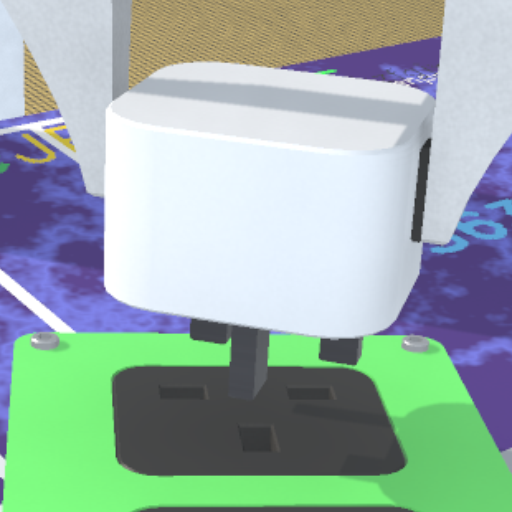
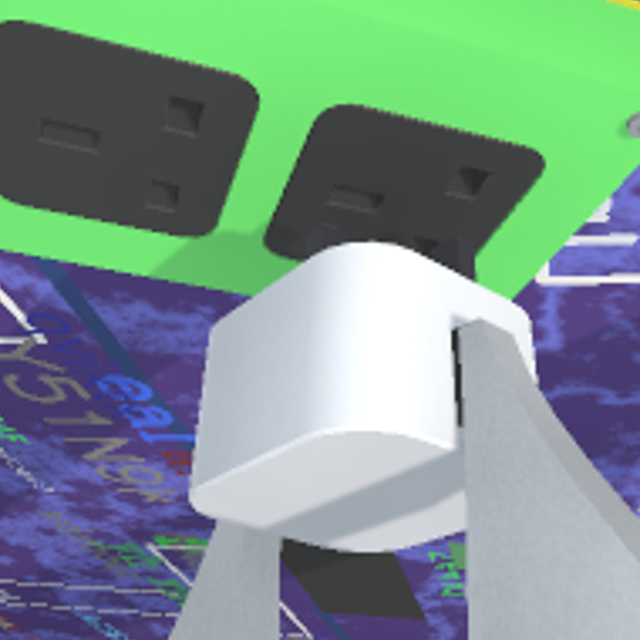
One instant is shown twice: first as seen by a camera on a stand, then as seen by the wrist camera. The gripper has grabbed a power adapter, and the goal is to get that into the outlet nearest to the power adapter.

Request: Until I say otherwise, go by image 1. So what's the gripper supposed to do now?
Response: Twist the power adapter 22 deg counterclockwise, as seen from its back end. Move the power adapter 0.6 mm left and 5.3 mm farther from the camera. Then push it straight in.
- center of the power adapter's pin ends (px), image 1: [260, 371]
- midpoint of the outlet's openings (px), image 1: [253, 416]
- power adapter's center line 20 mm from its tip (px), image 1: [267, 253]
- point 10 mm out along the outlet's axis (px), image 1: [256, 361]
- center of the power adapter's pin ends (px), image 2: [367, 250]
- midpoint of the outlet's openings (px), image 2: [395, 208]
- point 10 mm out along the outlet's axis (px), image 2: [396, 253]
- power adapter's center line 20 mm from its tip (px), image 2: [366, 354]
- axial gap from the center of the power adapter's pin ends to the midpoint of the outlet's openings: 10.7 mm
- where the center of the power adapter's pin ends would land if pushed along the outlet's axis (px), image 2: [367, 201]
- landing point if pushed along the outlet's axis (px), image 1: [256, 431]
